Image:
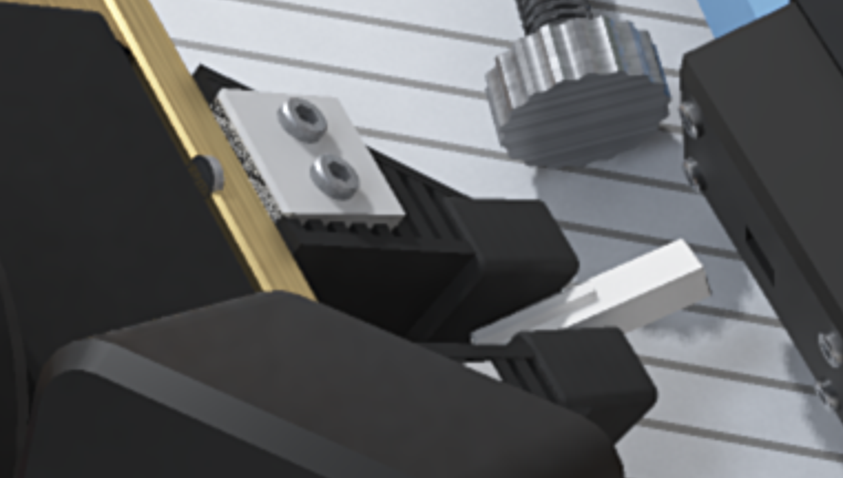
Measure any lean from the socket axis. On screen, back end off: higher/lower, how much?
Higher, 3°
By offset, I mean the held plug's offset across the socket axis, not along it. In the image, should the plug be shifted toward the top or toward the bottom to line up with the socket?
Toward the bottom
